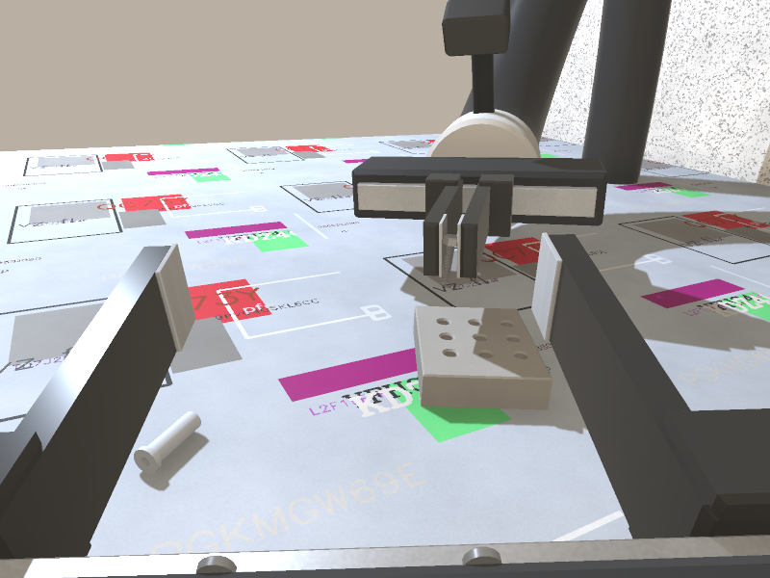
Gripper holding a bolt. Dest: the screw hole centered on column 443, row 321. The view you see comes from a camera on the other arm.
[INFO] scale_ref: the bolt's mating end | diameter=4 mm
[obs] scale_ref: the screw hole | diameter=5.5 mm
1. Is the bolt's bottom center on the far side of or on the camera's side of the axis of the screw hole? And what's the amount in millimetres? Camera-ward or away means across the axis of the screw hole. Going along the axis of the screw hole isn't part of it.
camera's side, 10.6 mm

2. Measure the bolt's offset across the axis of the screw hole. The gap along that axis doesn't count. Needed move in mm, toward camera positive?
-10.6 mm

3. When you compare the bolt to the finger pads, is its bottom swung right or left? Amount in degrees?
left, 8.7°

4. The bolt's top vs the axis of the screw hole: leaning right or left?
right

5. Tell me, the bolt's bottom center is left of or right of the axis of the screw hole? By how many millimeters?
left, 1.3 mm

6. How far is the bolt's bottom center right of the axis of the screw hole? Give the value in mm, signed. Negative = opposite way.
-1.3
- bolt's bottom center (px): (444, 282)
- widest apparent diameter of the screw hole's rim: 12 px
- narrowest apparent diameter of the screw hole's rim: 5 px
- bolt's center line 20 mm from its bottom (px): (451, 238)
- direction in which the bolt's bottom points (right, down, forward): [-0.12, 0.91, 0.39]
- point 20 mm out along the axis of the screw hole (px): (447, 281)

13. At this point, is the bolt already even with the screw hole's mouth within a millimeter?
no
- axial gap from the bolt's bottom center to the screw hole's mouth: 24.0 mm
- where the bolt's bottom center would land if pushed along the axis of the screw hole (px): (440, 331)
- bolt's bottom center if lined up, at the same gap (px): (447, 273)
